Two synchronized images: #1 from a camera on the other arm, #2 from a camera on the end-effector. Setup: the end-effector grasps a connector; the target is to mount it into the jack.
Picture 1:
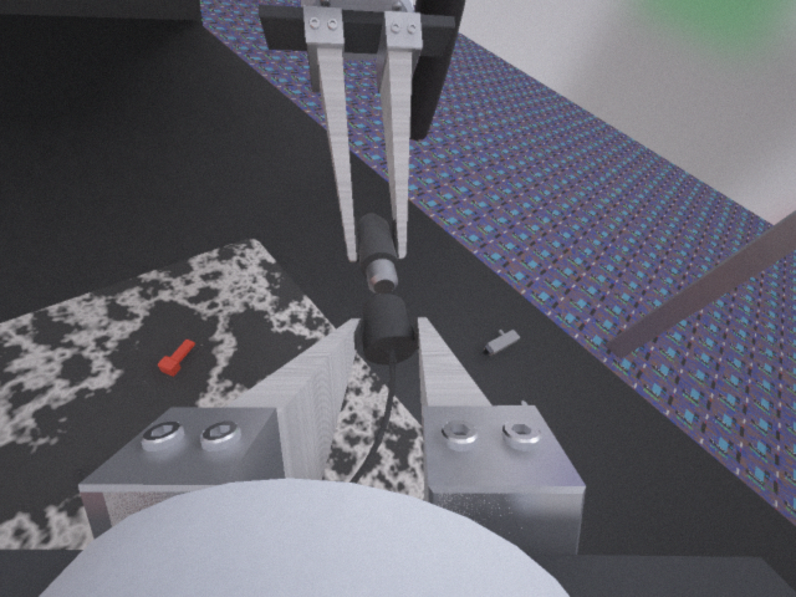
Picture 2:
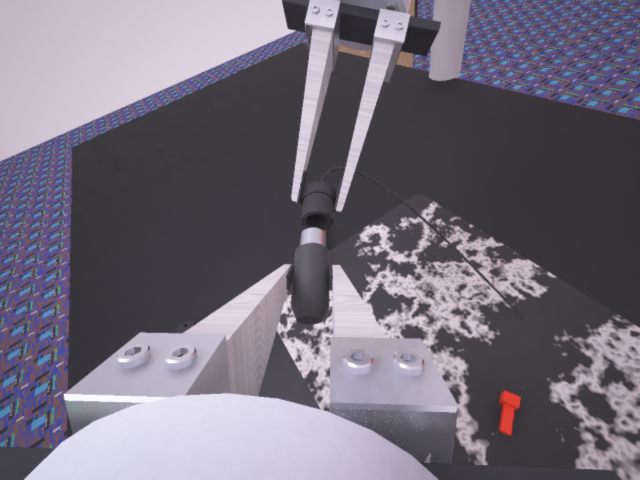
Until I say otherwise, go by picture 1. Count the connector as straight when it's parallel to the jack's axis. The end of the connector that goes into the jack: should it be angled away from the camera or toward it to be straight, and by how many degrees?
Away from the camera, 2°
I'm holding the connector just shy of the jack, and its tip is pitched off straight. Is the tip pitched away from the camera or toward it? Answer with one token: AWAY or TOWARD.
TOWARD
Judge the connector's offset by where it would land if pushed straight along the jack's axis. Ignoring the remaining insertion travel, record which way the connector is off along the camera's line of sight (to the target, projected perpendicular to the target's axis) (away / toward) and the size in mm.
Toward, 2 mm
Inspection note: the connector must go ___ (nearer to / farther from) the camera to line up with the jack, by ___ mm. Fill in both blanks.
Farther from, 2 mm
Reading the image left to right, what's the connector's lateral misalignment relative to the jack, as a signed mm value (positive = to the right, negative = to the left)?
+2 mm
